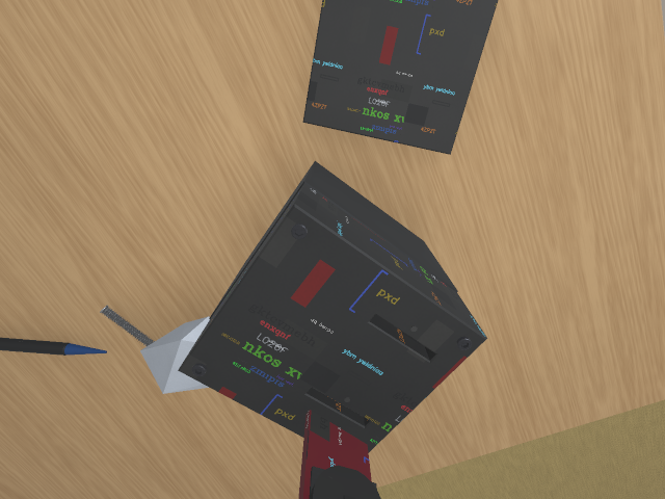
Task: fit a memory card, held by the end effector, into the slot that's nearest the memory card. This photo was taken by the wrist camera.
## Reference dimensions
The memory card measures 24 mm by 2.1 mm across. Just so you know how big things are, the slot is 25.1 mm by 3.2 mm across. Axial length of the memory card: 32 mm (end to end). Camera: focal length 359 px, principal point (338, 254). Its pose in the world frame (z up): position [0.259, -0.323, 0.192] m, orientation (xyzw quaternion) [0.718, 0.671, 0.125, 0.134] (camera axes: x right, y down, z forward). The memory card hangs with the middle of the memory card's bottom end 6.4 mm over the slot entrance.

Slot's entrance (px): (338, 408)
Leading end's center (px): (337, 429)
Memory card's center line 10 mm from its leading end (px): (337, 454)
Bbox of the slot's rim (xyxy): [306, 388, 370, 427]
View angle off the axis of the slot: 44.3°
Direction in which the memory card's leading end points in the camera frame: [-0.02, -0.31, 0.95]
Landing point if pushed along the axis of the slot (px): (337, 414)
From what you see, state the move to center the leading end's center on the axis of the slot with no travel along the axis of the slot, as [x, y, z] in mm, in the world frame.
[-2.6, 0.7, 0.0]
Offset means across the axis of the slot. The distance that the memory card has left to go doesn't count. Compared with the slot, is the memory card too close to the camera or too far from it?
Too far
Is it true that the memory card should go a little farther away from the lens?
No
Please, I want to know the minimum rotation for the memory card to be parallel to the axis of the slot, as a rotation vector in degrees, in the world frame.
[1, 3, 0]
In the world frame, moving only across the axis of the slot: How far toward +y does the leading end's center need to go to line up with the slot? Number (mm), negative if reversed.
0.7
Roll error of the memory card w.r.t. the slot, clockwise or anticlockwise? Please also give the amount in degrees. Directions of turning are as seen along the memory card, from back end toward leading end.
1.9° clockwise
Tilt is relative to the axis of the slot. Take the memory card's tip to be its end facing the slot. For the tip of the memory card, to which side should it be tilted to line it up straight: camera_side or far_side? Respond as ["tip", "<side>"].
["tip", "camera_side"]
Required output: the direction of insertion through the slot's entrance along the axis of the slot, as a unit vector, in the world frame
[0.00, 0.00, -1.00]
